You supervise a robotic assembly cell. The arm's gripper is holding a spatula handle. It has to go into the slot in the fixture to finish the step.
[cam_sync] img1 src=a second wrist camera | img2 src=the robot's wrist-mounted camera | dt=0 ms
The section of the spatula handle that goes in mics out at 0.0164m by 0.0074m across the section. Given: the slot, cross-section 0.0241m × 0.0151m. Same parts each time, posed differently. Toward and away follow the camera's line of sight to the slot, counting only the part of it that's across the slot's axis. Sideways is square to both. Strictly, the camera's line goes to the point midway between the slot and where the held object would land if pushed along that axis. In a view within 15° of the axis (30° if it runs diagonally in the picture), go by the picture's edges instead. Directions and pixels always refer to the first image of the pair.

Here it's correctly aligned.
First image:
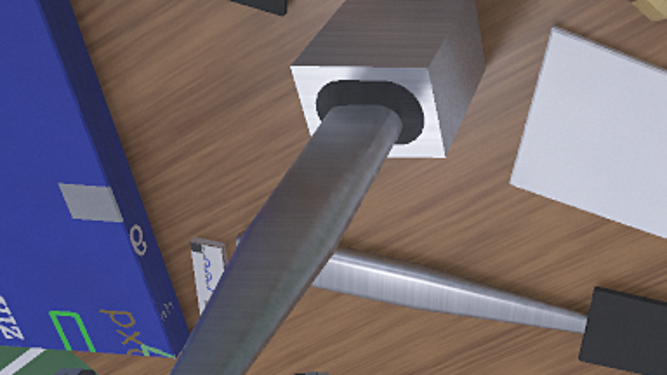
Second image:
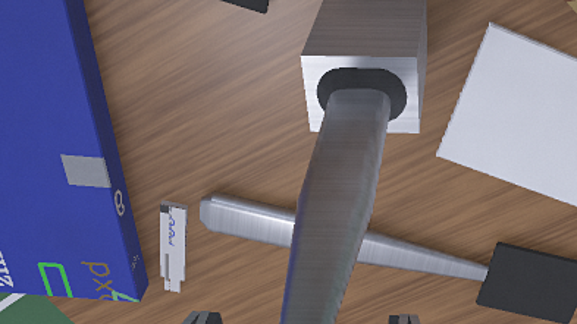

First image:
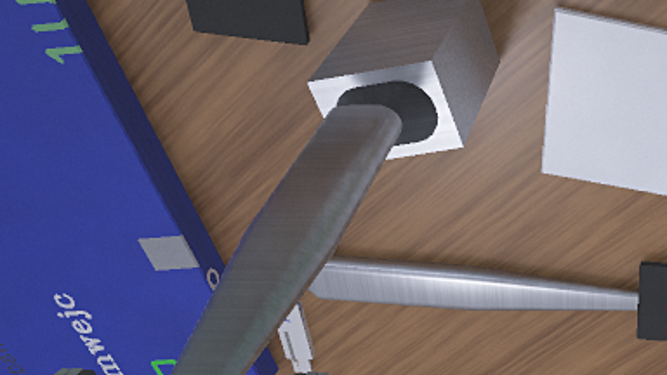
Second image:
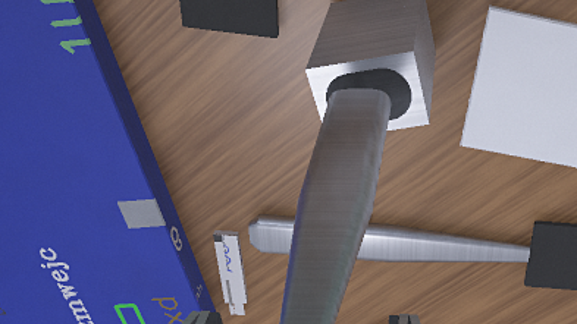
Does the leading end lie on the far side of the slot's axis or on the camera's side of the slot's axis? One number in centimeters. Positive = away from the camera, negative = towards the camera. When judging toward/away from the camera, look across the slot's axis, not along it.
-0.27

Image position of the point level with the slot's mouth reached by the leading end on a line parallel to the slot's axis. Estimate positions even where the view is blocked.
[379, 98]

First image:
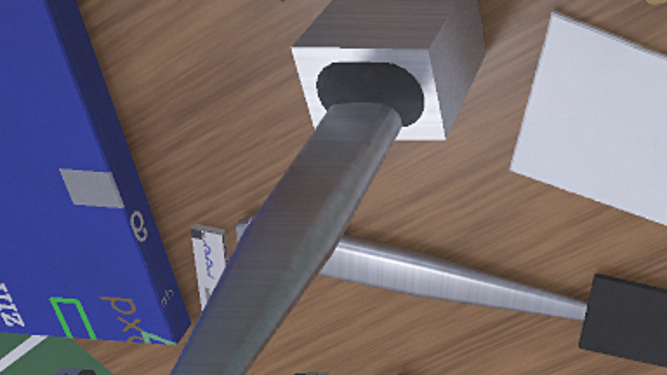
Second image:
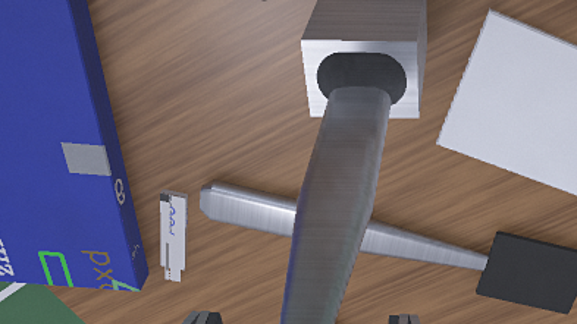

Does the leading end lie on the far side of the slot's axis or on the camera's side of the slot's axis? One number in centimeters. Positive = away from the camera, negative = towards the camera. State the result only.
0.16

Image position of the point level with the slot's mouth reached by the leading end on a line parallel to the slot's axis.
[374, 104]

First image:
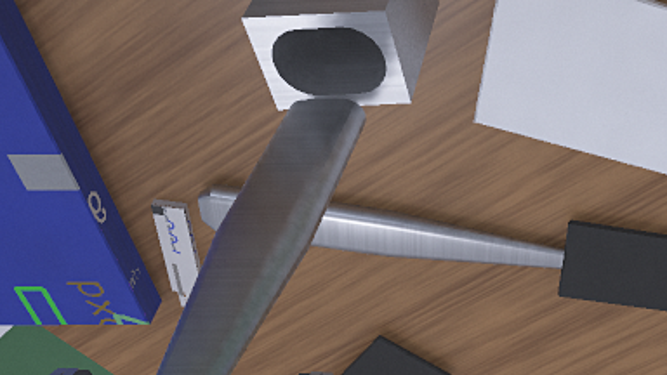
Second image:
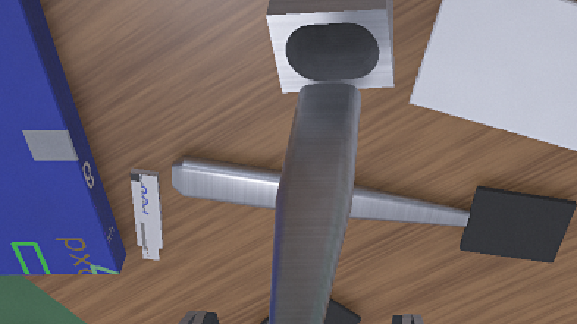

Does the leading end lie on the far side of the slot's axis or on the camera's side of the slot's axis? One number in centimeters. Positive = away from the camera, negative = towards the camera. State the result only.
0.81

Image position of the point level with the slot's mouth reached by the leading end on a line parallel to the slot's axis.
[335, 99]
